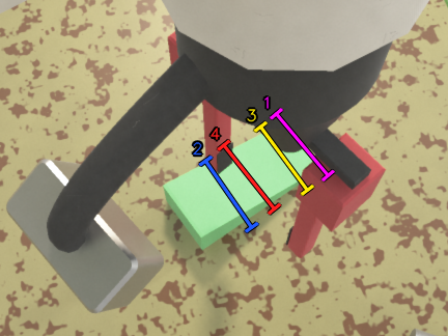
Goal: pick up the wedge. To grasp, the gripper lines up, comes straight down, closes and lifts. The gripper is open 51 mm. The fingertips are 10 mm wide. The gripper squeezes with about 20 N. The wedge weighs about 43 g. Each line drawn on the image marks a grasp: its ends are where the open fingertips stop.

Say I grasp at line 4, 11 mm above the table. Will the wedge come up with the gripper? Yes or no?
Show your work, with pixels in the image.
Open fingertips: [223, 145] and [274, 208]
Way in: clear.
The fingers overlap it by 4 mm from their tips.
Width at the pads: 37 mm
Once gripped, the pads press on it head-on.
Weight: about 43 g
Center of mass: [227, 190], 15 mm horizontally from the middle of where it's gripped
The pads can hold that.
Answer: Yes
